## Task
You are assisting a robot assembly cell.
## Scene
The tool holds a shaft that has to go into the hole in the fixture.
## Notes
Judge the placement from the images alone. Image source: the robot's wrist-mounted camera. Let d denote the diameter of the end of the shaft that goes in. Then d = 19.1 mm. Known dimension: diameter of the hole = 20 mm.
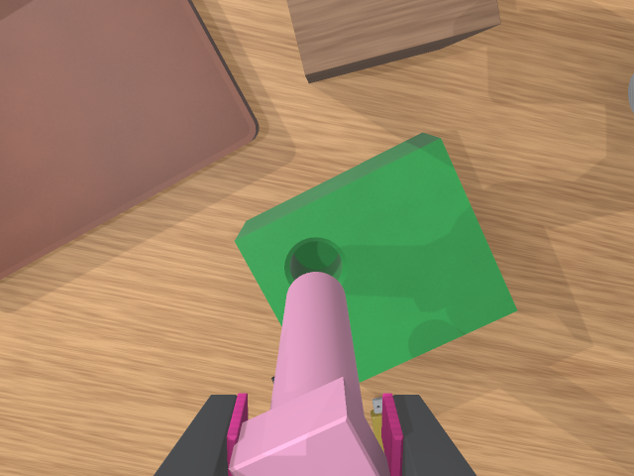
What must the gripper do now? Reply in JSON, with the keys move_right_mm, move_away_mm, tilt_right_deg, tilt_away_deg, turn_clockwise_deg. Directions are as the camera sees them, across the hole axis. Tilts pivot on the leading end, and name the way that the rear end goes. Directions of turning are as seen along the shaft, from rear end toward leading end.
{"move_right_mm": 0.0, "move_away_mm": -0.4, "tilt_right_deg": 0, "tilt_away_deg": 0, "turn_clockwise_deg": 0}
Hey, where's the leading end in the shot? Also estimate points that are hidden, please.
(316, 300)
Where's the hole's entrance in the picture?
(316, 268)
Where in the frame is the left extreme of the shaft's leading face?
(286, 300)
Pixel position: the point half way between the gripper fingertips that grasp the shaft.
(315, 414)
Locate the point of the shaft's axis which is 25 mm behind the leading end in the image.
(316, 330)
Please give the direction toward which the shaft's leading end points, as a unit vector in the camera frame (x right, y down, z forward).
[0.00, -0.24, 0.97]
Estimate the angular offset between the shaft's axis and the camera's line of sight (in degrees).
20
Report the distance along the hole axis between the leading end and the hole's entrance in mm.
35.1 mm
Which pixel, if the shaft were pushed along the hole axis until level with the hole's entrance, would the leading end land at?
(316, 269)
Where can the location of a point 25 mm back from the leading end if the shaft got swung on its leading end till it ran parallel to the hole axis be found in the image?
(315, 330)
